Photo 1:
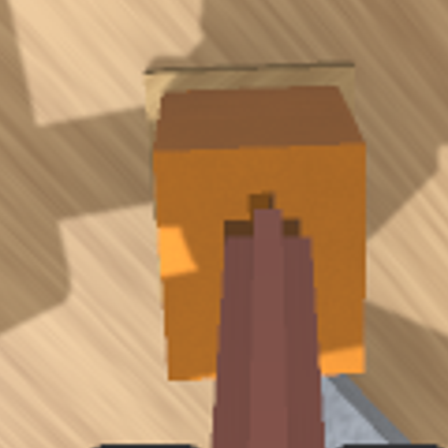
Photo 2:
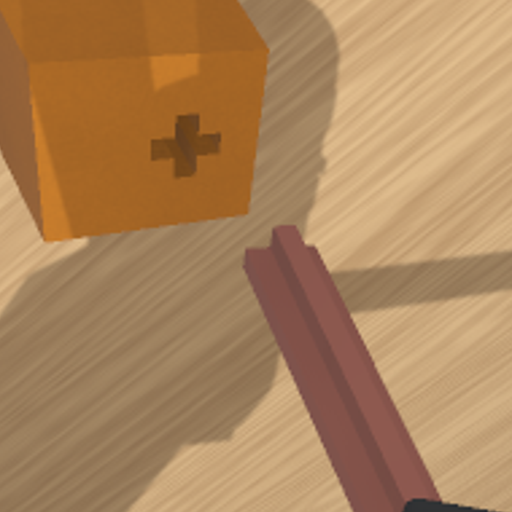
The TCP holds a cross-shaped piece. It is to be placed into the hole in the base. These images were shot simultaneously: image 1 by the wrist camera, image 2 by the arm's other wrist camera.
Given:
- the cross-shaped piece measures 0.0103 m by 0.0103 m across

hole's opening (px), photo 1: (262, 231)
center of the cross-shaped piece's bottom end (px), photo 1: (268, 250)
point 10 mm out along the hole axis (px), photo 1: (265, 252)
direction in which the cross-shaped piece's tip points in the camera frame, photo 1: [0.00, -0.56, 0.83]
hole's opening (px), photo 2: (186, 146)
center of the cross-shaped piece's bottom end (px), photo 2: (279, 255)
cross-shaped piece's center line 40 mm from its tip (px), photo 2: (383, 475)
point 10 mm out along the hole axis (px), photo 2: (213, 193)
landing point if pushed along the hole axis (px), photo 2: (213, 143)
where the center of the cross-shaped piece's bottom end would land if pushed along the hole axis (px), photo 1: (261, 200)
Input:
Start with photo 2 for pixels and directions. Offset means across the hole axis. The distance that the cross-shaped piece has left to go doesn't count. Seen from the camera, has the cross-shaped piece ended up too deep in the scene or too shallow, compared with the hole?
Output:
Too deep
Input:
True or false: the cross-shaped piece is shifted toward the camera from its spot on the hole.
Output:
False
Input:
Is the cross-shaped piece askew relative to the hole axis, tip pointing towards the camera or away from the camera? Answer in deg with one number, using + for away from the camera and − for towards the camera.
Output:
5
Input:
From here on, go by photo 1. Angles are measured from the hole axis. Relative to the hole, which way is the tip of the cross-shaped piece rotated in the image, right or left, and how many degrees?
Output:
Right, 3 degrees
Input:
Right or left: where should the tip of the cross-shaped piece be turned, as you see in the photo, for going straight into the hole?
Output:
left
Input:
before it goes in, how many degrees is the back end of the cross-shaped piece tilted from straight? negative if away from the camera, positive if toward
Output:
-6°
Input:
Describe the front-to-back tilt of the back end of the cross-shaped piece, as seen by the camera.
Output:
Leaning away from the camera
